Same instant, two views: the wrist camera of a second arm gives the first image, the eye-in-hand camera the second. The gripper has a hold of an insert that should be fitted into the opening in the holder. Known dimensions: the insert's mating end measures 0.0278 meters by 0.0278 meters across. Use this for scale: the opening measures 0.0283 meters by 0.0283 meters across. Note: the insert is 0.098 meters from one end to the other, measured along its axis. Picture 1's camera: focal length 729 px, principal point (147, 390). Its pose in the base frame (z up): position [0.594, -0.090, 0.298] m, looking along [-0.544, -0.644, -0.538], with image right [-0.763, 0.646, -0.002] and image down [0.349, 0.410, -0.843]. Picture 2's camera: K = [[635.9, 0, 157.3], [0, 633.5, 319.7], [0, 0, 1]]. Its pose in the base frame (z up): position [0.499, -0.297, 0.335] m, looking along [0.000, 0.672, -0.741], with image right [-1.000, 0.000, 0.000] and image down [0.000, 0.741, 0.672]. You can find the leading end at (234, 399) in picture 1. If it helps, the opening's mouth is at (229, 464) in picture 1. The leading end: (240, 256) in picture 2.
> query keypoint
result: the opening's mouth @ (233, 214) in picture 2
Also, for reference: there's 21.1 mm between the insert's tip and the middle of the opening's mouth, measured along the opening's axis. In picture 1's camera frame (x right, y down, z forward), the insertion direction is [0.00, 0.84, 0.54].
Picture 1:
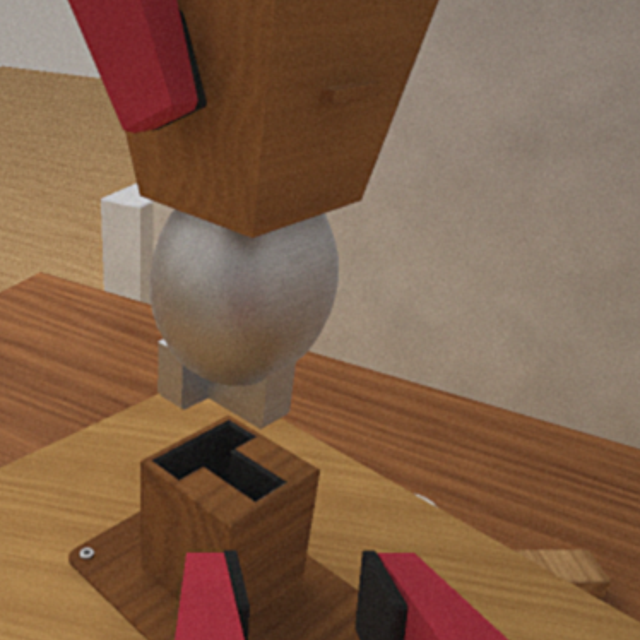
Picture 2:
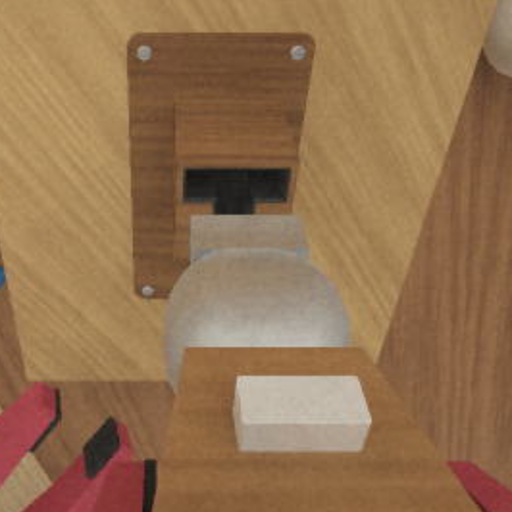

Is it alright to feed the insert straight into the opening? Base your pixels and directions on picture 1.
Yes. It's lined up and straight, so push it straight in.
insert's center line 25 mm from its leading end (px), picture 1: (241, 311)
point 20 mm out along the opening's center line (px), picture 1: (234, 402)
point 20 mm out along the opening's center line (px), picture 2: (239, 254)
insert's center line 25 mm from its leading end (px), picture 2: (250, 317)
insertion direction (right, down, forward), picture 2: [0.00, -0.67, 0.74]
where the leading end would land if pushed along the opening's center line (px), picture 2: (233, 214)
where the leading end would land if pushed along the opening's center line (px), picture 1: (229, 464)
